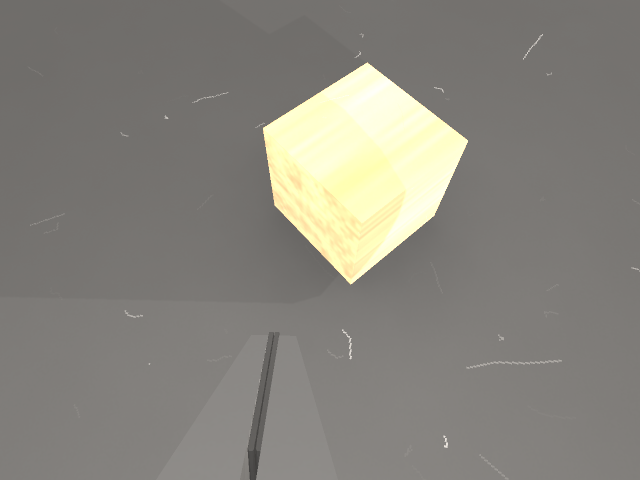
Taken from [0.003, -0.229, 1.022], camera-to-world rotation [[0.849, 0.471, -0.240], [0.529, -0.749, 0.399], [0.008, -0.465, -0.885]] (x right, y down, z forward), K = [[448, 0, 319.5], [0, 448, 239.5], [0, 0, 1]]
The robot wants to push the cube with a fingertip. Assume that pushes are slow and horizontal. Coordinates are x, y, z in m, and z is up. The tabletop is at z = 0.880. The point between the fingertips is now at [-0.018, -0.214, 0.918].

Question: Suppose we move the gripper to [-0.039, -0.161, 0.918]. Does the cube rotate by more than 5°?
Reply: Yes.

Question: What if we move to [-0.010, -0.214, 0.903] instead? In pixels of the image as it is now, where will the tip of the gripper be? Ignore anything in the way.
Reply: [306, 388]

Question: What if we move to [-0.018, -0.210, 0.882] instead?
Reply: [292, 374]

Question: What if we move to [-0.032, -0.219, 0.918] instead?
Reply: [213, 344]

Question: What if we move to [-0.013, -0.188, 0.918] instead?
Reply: [350, 281]

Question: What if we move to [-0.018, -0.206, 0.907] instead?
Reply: [294, 343]
